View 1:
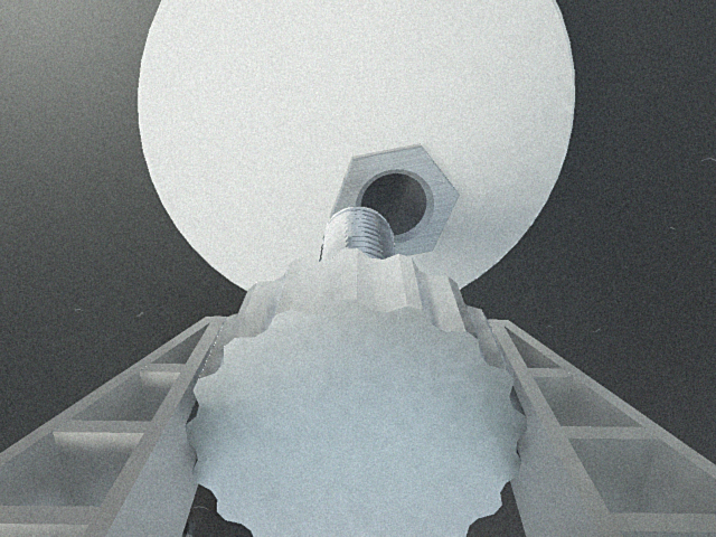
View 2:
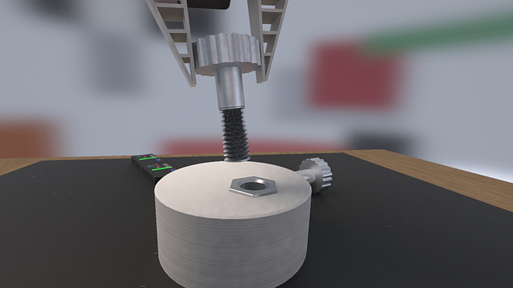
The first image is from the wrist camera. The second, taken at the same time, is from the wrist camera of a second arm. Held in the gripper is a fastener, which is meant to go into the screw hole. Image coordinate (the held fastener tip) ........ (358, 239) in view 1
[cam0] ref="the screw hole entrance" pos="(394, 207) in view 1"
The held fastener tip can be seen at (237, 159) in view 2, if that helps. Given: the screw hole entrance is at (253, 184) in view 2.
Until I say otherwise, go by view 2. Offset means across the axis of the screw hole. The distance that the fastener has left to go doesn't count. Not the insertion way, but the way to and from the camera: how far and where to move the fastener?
4.4 mm farther from the camera

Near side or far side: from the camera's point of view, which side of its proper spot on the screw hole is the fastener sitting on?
Near side

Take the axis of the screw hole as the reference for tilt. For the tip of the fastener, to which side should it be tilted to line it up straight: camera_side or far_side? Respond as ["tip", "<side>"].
["tip", "far_side"]

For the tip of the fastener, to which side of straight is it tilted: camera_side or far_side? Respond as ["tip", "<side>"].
["tip", "camera_side"]

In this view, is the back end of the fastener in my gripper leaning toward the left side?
Yes

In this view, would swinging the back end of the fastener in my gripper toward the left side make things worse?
Yes

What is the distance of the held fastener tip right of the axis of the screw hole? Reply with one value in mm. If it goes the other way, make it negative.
-12.9

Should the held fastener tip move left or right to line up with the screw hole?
right
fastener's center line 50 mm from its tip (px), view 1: (357, 331)
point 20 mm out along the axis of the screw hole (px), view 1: (405, 234)
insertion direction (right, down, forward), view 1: [-0.10, -0.48, 0.87]
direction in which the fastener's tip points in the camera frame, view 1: [0.00, -0.41, 0.91]
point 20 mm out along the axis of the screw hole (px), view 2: (254, 160)
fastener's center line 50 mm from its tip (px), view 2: (230, 92)
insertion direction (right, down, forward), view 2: [-0.03, 0.98, 0.19]
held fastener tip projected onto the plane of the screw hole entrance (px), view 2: (237, 186)
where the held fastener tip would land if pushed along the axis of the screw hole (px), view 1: (351, 209)

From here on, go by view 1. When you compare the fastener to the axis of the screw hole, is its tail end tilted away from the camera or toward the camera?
toward

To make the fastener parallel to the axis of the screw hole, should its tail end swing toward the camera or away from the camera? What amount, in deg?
away, 6.2°
